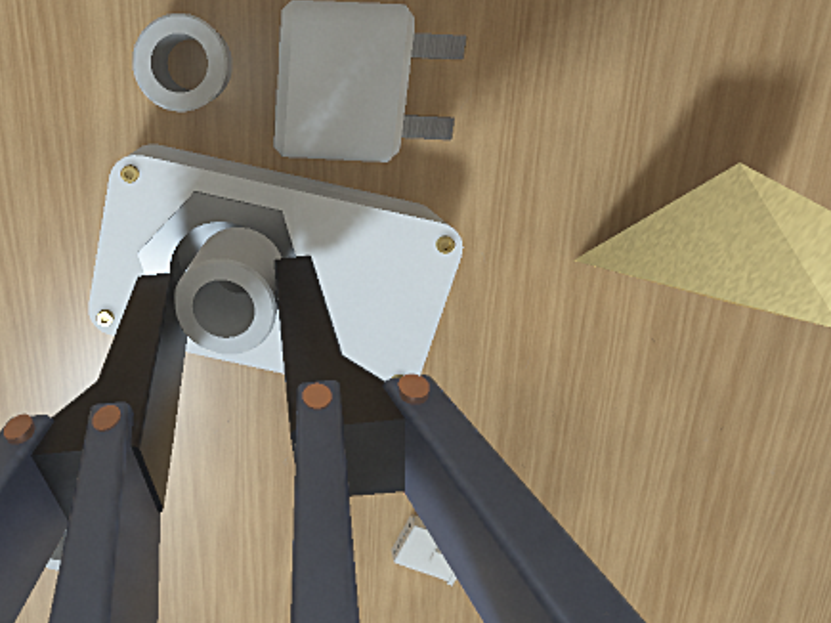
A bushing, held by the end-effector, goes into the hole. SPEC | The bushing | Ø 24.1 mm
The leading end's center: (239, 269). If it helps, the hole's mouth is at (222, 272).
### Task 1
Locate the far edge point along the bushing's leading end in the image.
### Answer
(233, 308)

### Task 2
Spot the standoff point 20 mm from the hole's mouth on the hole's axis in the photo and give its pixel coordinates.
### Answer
(215, 305)

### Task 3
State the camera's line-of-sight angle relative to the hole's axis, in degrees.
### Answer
24

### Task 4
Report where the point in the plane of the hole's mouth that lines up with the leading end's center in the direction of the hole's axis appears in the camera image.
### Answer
(240, 265)

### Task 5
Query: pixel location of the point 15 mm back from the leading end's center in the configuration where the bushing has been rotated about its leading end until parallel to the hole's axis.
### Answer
(236, 293)

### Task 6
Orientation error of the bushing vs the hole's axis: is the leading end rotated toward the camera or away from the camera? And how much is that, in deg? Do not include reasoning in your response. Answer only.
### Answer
2° toward

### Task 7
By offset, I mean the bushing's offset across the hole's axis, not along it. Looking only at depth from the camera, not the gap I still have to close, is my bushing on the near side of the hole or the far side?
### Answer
It's on the near side.

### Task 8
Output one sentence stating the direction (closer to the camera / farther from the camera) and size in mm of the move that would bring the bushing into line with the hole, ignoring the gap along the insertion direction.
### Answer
Move it 2.9 mm farther from the camera.
